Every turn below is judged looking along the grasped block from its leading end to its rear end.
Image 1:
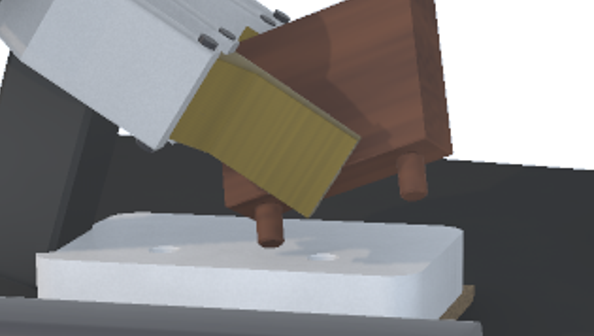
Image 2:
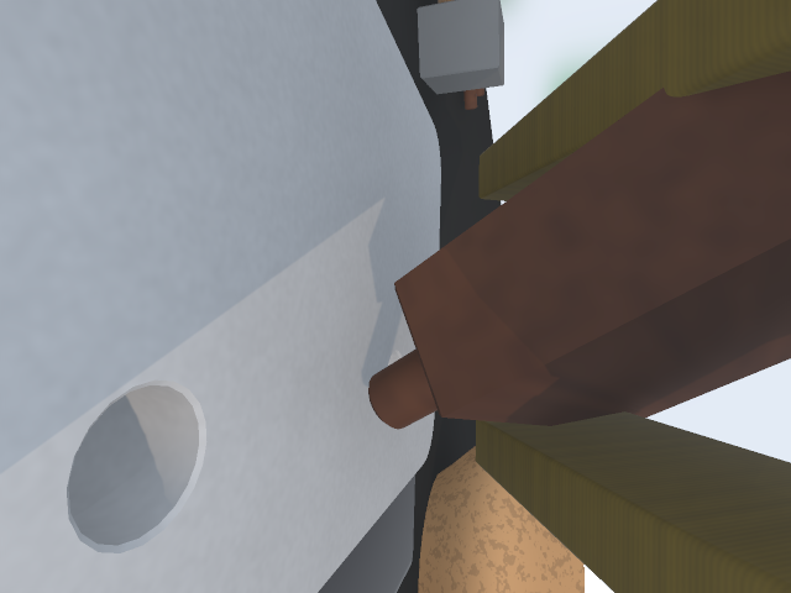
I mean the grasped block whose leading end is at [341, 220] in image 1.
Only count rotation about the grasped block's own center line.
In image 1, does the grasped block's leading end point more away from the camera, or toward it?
Toward

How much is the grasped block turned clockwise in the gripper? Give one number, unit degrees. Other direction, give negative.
-15

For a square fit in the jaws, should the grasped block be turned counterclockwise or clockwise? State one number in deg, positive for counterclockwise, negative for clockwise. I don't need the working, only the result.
-15
